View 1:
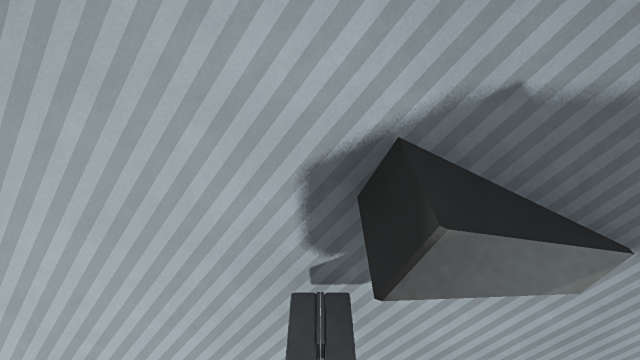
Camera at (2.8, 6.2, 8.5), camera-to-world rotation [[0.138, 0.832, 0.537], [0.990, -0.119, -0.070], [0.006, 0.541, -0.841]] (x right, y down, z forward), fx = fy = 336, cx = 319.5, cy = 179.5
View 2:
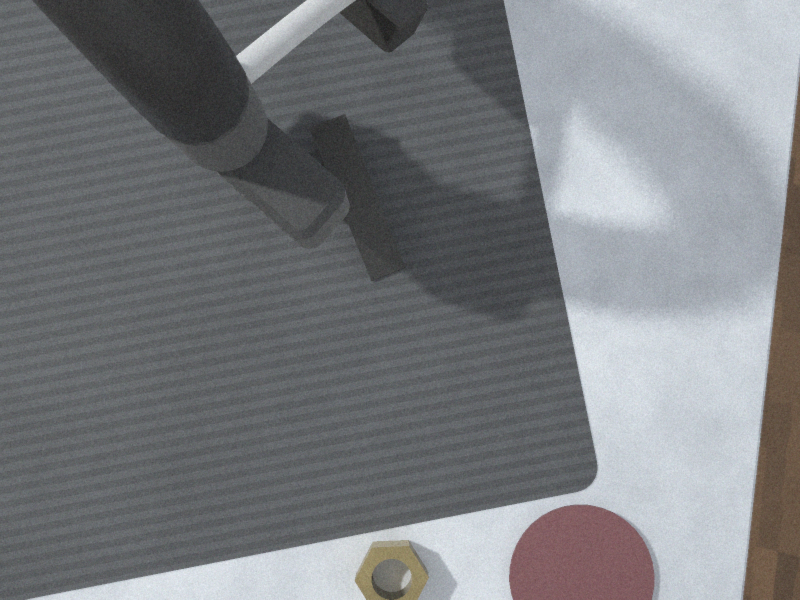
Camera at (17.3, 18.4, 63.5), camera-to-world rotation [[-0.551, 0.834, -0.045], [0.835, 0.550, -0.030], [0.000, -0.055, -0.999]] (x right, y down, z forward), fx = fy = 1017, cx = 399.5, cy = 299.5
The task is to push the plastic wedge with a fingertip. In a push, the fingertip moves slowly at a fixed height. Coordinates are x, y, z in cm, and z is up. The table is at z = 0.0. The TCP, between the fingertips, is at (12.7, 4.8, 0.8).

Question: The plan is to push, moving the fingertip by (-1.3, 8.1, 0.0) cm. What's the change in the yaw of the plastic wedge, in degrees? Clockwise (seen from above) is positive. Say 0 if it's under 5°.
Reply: -24

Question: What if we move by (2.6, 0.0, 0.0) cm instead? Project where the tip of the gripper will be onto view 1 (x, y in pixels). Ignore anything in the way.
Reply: (329, 342)

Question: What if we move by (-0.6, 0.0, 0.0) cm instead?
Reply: (318, 289)
